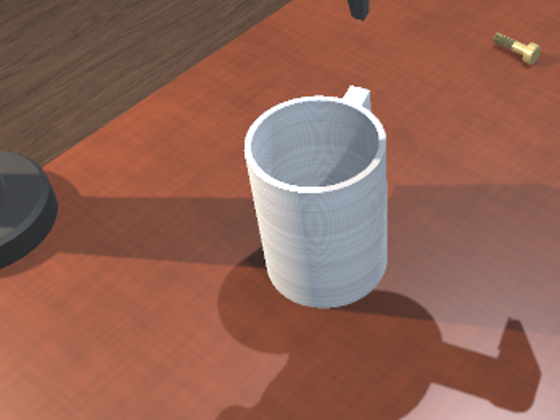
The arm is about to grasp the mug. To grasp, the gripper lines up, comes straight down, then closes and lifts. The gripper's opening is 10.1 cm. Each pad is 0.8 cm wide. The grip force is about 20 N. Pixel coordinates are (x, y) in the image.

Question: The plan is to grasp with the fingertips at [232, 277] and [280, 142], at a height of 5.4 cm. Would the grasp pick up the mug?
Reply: No
